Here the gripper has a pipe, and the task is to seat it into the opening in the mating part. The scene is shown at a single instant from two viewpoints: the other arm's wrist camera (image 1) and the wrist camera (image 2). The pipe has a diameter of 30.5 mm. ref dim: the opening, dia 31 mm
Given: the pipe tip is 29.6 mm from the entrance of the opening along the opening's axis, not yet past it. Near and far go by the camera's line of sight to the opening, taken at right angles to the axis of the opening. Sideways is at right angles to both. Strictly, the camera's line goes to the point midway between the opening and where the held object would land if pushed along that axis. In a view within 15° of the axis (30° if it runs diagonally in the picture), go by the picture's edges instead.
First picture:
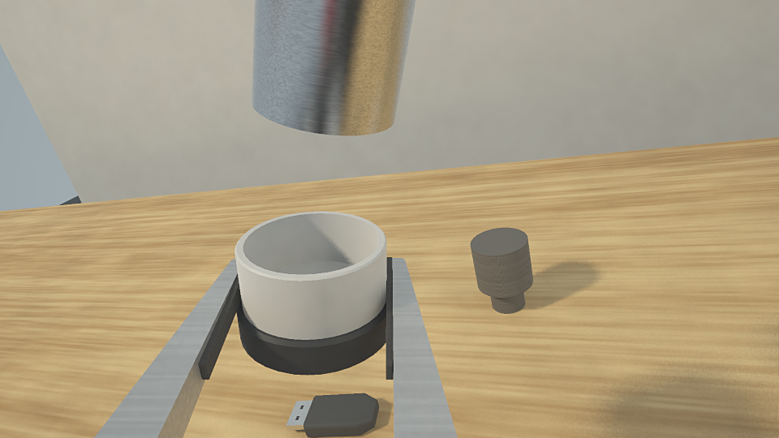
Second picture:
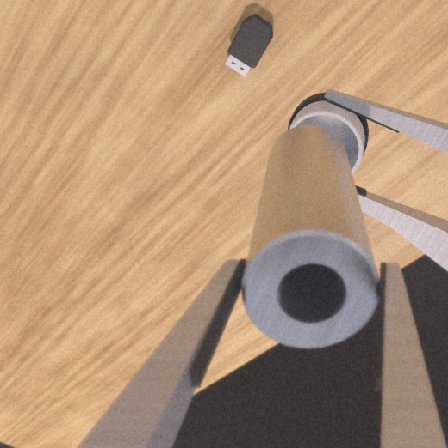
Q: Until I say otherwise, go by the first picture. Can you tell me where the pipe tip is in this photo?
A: [324, 108]
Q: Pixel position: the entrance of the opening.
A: [312, 240]
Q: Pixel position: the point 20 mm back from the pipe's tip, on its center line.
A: [335, 9]
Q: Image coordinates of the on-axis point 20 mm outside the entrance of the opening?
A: [306, 157]
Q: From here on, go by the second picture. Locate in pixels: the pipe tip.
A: [308, 163]
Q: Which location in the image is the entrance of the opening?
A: [323, 148]
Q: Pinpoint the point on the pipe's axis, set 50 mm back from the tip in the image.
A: [310, 211]
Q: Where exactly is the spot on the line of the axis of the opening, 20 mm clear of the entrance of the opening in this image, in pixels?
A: [318, 167]
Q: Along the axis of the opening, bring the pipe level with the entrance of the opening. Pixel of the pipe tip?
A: [318, 137]
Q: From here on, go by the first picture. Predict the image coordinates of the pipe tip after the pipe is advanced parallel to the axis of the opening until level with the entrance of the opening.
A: [331, 232]
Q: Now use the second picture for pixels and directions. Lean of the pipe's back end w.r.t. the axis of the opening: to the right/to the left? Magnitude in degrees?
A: right, 6°
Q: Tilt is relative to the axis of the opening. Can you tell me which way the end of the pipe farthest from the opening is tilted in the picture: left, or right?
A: Right
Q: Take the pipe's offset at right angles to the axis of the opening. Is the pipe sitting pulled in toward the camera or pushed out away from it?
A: Pulled in toward the camera, 4.4 mm.
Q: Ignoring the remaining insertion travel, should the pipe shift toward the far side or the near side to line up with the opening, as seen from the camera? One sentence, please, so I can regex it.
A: It should shift toward the far side.
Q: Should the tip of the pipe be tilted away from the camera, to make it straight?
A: No
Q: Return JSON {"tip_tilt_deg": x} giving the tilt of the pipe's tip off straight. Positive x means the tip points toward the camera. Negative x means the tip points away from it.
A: {"tip_tilt_deg": -9}
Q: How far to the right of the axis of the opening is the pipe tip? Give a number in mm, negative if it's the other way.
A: -3.8
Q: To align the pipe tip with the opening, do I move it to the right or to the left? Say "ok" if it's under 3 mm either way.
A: right
